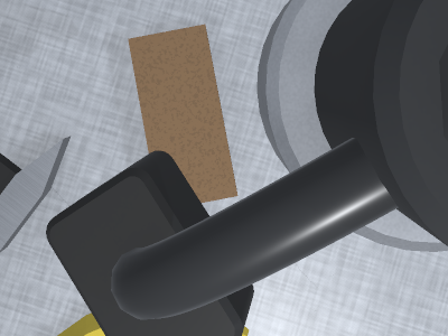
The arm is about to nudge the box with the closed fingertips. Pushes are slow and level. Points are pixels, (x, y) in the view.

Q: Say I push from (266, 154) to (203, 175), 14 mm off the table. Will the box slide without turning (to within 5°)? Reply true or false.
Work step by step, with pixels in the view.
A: In the view, it goes mostly left.
The center of mass is at (183, 115).
The push's line passes below the center of mass.
Pushing left, below the center of mass, turns it clockwise.
Answer: false
